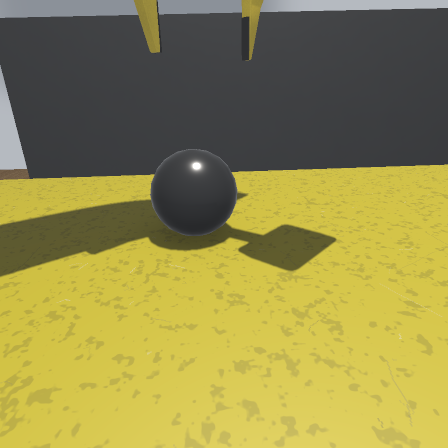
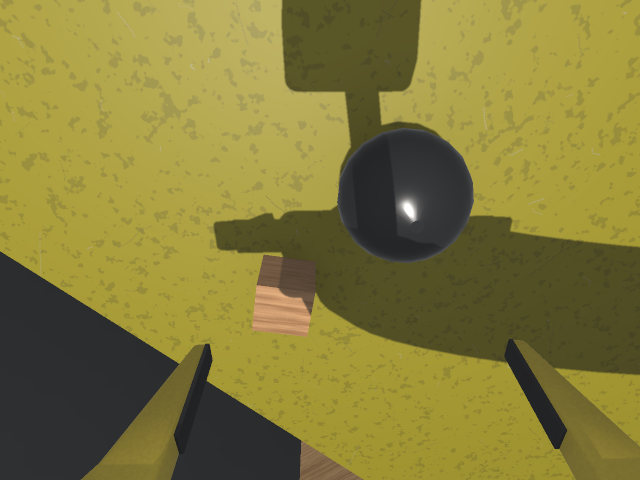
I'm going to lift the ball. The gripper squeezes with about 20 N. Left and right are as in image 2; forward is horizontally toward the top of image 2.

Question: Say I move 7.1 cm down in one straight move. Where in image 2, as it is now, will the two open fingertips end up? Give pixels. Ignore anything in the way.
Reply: (248, 236) and (441, 233)

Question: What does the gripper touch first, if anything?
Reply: The ball

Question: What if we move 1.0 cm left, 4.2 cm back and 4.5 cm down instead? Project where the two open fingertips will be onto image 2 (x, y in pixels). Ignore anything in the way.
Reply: (224, 348) and (420, 346)
